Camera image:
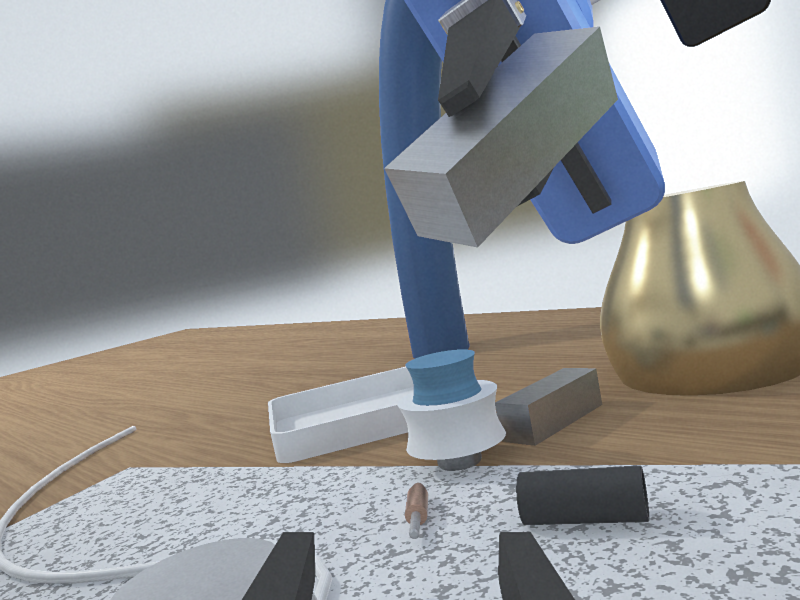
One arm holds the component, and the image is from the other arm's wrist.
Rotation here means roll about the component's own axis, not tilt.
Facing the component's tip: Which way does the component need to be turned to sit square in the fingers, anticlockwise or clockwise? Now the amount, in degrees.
anticlockwise, 16 degrees

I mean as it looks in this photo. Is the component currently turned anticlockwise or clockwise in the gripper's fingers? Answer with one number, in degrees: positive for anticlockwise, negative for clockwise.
-16

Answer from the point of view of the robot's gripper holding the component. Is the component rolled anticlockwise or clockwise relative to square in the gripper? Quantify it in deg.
anticlockwise, 16 degrees
